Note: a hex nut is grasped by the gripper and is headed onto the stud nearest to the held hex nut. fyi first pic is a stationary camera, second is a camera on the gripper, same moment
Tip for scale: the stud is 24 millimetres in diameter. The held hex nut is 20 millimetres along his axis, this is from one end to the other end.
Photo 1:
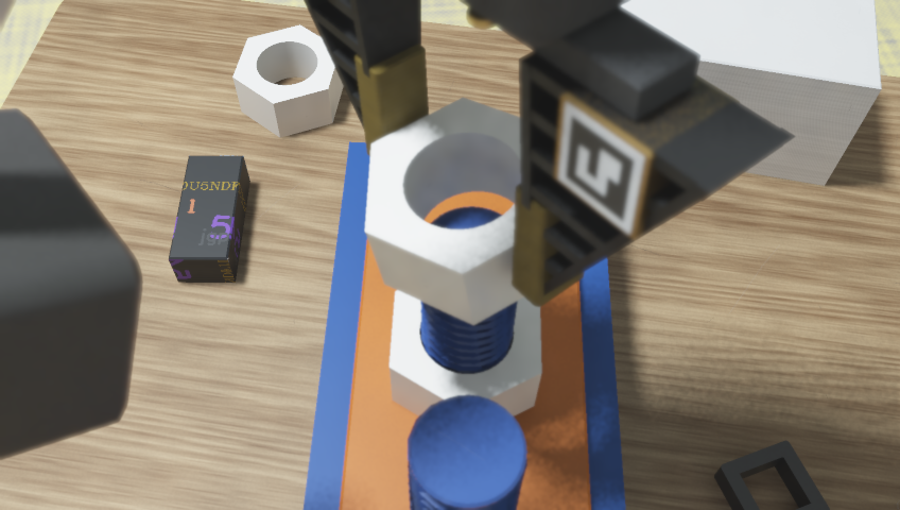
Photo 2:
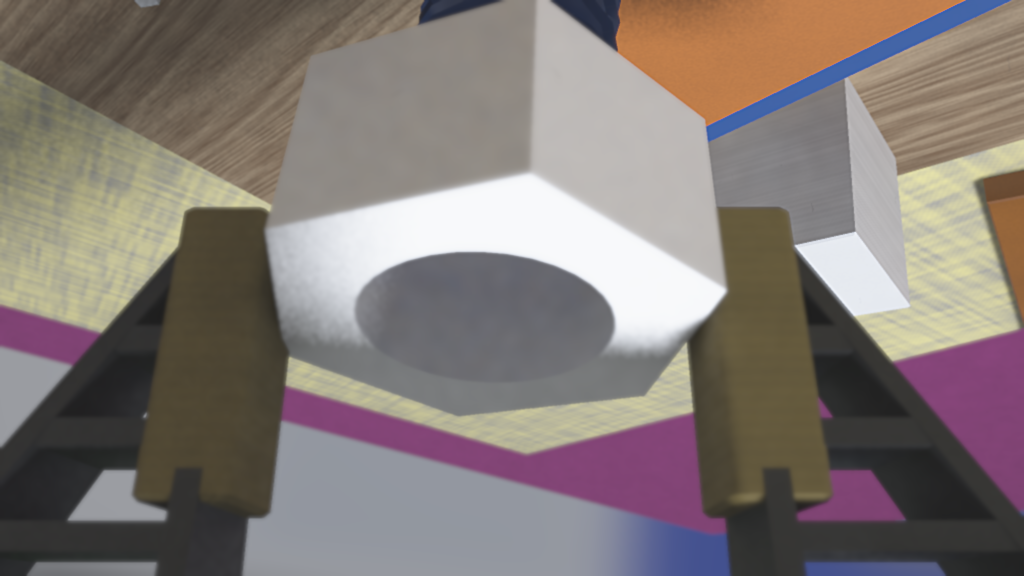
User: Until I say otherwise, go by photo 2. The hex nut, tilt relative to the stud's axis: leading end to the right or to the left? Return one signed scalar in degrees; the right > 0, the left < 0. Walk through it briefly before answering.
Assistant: Leading end at (496, 162)
20 mm back along its center line: (485, 322)
If it were straight, that would be at (468, 331)
The difference has a component of 15.3 px to the right
At about 10.43 px/mm, that's 15.3 / 10.43 = 1.5 mm
Its rear end leans asin(1.5 / 20) = 4° that way, so its leading end points to the left
So: -4
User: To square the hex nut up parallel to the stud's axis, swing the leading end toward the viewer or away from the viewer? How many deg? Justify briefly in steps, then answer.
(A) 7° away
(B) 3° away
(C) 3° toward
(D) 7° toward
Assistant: Leading end at (496, 162)
20 mm back along its center line: (485, 322)
If it were straight, that would be at (468, 331)
The difference has a component of 10.0 px toward the viewer
At about 3.96 px/mm, that's 10.0 / 3.96 = 2.5 mm
Its rear end leans asin(2.5 / 20) = 7° that way, so its leading end points away from the viewer
So: D
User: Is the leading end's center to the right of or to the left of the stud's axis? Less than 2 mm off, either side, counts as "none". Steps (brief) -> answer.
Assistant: Leading end at (496, 162), stud at (501, 134)
Gap along the axis ≈ 3.7 mm
Pushed straight on, it lands at (500, 134)
Its miss has a component of 0.1 px to the left
Scale that way ≈ 9.07 px/mm
Offset = 0.1 / 9.07 = 0.0 mm
So: none
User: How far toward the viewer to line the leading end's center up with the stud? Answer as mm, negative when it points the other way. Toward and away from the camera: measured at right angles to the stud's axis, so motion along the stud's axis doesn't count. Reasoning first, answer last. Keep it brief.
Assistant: Photo 2: leading end at (496, 162), stud at (501, 134)
Photo 1: leading end at (473, 236), stud at (472, 246)
Let g be the gap along the axis, d the offset away from photo 2's camera, and s the offset to the right in photo 2
s ≈ 0.0 mm
In photo 2 it looks 3.0 mm out along the axis: 0.8 g + 0.59 d = 3.0
In photo 1 it looks 0.0 mm across the axis (right is positive): 0.8 d - 0.59 s = 0.0
Solving: g = 3.8 mm, d = 0.0 mm
So: 0.0
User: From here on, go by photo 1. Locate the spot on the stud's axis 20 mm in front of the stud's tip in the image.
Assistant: (476, 191)
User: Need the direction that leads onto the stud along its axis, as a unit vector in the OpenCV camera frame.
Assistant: [-0.02, 0.55, 0.83]
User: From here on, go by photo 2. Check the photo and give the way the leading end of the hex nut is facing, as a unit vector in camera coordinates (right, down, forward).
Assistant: [0.04, -0.84, 0.54]
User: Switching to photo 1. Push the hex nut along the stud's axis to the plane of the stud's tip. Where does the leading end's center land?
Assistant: (472, 246)
